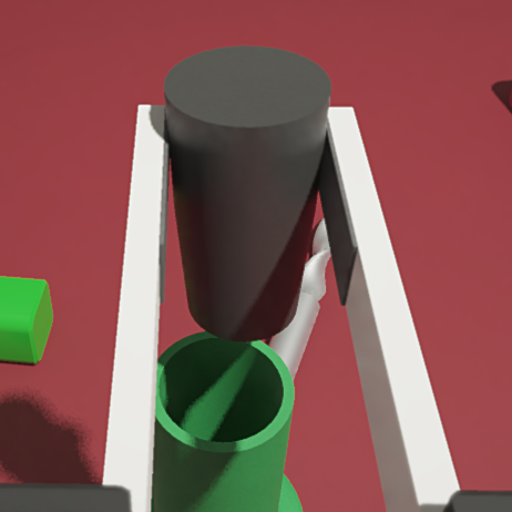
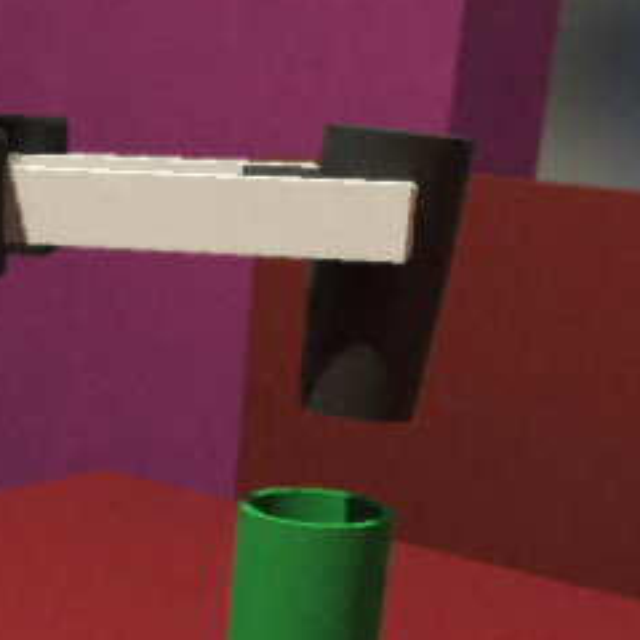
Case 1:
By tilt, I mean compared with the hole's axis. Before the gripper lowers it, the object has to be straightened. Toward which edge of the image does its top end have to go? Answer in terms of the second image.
Left
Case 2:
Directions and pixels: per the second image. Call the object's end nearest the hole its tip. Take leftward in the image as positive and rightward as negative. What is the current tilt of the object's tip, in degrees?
3.0°
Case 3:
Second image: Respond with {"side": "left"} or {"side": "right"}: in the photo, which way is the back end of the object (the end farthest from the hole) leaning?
{"side": "right"}
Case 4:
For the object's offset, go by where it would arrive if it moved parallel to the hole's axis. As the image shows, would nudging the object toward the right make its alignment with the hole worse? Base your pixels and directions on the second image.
Yes
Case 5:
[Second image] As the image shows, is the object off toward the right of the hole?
Yes
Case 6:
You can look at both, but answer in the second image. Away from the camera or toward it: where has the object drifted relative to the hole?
Toward it
